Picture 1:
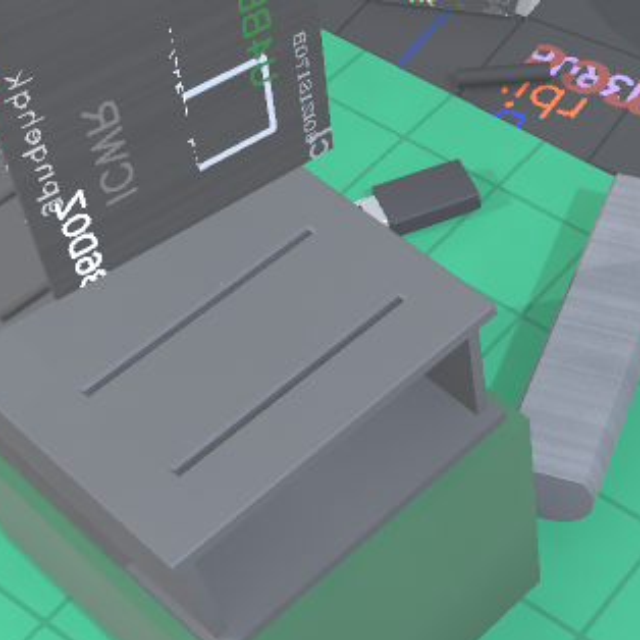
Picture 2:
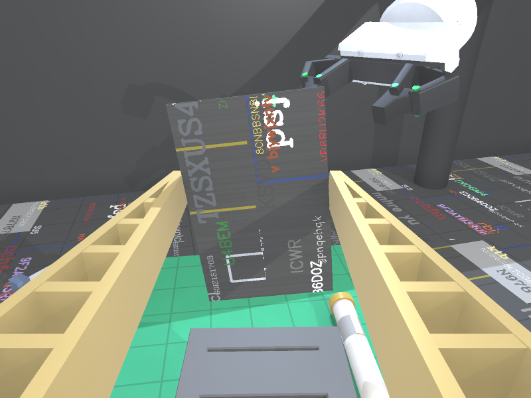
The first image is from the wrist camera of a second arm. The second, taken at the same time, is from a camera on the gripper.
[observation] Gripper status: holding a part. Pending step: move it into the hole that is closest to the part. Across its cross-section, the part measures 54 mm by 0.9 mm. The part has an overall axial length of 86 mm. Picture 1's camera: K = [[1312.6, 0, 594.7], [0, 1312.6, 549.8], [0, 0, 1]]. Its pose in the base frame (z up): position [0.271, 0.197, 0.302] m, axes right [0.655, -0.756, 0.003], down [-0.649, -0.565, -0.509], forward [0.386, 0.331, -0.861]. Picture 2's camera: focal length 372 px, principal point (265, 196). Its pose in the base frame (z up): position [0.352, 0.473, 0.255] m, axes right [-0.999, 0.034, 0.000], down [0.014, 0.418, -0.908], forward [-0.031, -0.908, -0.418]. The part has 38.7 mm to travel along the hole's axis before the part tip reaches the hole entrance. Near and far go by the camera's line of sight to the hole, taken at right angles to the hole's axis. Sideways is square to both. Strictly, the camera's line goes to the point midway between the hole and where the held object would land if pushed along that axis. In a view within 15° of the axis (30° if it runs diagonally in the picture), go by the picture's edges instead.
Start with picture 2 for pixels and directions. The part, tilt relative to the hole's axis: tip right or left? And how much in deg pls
right, 6 deg

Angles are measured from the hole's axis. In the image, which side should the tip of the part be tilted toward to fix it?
Left

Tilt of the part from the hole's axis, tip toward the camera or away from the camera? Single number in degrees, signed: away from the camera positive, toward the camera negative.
0

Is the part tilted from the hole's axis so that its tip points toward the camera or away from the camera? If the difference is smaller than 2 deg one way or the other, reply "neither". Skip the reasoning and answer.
neither

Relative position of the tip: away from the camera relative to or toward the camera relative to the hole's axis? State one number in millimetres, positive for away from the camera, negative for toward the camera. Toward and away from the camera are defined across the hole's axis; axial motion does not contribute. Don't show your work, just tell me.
-6.8

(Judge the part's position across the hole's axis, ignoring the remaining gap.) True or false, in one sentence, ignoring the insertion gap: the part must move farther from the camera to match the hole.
True, it must move farther from the camera.

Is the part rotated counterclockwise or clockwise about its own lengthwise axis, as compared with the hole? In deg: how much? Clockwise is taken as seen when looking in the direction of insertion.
clockwise, 1 deg
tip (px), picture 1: (201, 219)
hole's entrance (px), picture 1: (293, 379)
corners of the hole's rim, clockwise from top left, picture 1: (177, 465), (394, 296), (400, 300), (182, 470)
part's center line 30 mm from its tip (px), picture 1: (166, 53)
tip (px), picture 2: (270, 295)
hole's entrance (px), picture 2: (263, 348)
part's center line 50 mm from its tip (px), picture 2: (257, 191)
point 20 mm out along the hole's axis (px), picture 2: (262, 317)
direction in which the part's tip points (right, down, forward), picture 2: [0.11, 0.90, 0.42]
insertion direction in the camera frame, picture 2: [0.00, 0.91, 0.42]
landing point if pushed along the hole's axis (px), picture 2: (270, 359)
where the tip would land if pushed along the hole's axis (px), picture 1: (254, 371)

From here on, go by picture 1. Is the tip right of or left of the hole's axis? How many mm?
left, 6.2 mm

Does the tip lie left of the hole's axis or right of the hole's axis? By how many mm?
left, 6.2 mm

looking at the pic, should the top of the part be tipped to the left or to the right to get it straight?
left
